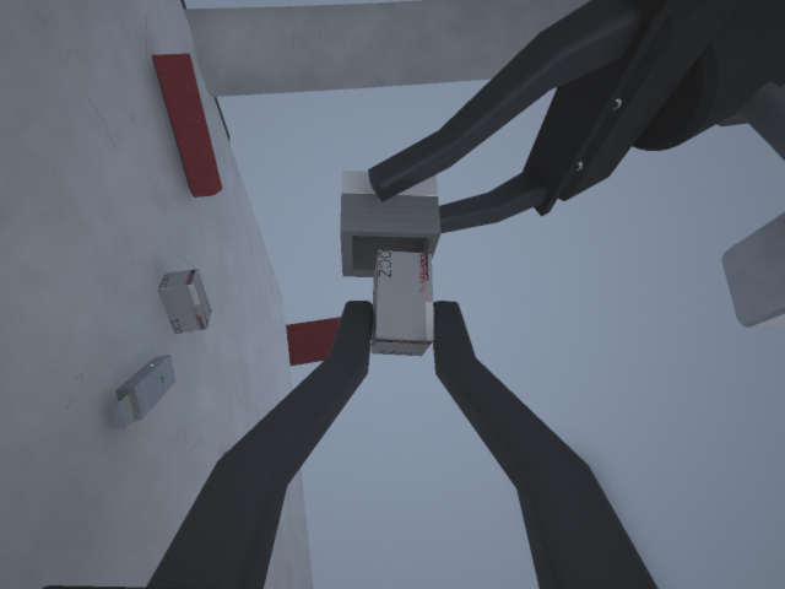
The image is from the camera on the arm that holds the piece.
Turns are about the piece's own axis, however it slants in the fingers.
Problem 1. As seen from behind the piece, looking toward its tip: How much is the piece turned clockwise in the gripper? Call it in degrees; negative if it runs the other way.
9
